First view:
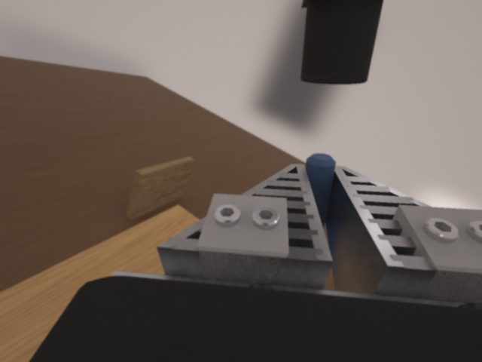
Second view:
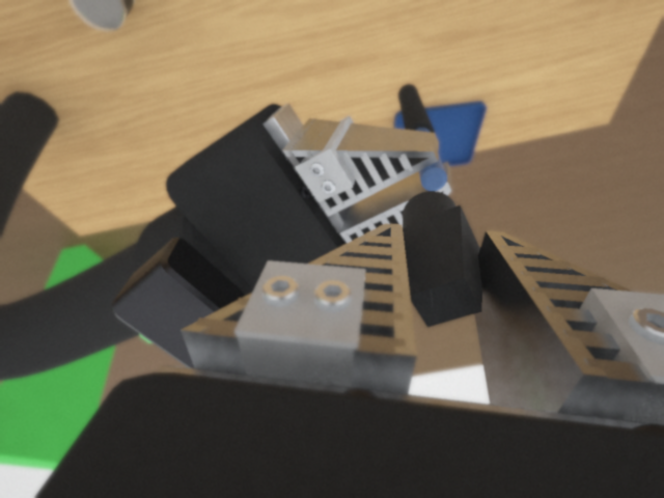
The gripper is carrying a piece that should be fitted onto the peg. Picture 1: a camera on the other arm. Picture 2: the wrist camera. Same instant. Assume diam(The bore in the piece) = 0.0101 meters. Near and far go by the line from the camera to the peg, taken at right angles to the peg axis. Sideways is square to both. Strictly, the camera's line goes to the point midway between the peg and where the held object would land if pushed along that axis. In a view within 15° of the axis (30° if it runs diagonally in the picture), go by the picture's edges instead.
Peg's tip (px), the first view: [321, 156]
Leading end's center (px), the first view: [332, 80]
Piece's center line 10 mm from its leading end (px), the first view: [338, 37]
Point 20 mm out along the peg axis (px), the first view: [331, 90]
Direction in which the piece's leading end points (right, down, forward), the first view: [0.01, 0.89, 0.47]
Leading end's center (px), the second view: [429, 214]
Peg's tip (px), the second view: [434, 181]
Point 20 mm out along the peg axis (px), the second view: [442, 207]
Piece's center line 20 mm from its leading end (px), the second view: [435, 251]
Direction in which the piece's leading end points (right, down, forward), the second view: [0.13, -0.58, 0.80]
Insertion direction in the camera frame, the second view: [0.10, -0.58, 0.81]
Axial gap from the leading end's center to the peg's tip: 23.0 mm
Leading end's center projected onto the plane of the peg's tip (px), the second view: [422, 184]
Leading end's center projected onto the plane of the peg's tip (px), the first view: [320, 161]
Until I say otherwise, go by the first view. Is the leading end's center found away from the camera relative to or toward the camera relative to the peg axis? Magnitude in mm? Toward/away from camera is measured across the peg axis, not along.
Toward, 4.5 mm
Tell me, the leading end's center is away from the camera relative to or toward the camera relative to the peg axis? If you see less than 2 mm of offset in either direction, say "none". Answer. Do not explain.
Toward
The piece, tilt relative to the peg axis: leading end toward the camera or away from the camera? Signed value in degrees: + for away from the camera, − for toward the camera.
2
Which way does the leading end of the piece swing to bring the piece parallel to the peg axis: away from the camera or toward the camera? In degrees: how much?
Toward, 2°
